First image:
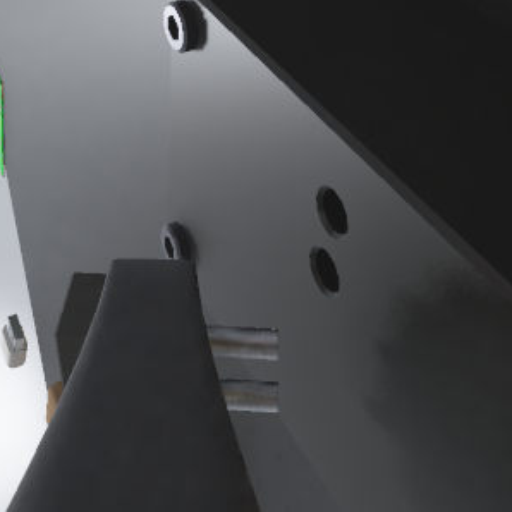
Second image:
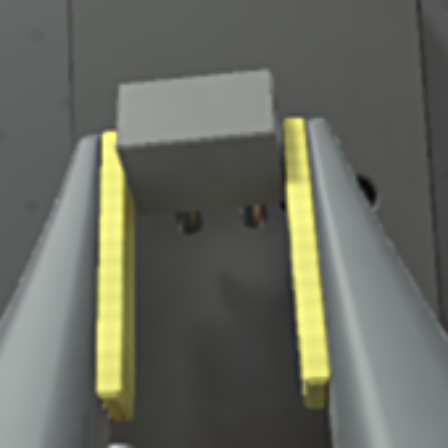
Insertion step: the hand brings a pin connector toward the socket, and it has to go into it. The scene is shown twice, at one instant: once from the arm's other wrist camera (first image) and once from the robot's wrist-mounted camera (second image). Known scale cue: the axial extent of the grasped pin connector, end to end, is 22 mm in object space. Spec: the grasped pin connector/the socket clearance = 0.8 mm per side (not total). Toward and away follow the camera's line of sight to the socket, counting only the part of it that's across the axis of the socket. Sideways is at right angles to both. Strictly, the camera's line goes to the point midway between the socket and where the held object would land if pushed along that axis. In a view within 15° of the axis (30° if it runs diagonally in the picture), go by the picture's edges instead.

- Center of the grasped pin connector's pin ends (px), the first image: (277, 371)
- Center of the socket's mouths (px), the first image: (327, 242)
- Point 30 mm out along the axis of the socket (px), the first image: (51, 331)
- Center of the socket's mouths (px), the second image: (328, 197)
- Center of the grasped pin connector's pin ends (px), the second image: (222, 220)
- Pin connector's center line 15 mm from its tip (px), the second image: (204, 148)
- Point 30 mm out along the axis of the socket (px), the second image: (346, 184)
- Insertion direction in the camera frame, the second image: [0.03, 0.13, 0.99]
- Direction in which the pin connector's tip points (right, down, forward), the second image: [0.12, 0.63, 0.77]
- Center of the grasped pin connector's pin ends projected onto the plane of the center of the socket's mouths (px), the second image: (224, 221)
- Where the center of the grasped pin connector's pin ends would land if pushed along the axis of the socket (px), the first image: (328, 352)
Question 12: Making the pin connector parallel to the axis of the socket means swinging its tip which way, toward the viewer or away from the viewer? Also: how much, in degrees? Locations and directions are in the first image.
Away, 24.6°
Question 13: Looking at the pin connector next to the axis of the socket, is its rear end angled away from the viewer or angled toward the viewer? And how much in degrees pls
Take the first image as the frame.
Away, 24.6°
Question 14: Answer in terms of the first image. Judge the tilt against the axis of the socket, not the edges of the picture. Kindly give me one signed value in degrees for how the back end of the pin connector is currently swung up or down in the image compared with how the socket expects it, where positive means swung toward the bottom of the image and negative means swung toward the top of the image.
-21.1°
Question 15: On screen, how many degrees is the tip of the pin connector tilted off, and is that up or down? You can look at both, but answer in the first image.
21.1°, down
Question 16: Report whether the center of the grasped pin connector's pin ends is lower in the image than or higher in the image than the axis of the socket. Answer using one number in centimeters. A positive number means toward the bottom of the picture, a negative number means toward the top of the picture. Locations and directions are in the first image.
1.05
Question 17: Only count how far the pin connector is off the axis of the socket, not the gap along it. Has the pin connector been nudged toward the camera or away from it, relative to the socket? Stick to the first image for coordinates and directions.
Away from it
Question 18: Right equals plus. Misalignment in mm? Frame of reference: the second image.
-13.4 mm
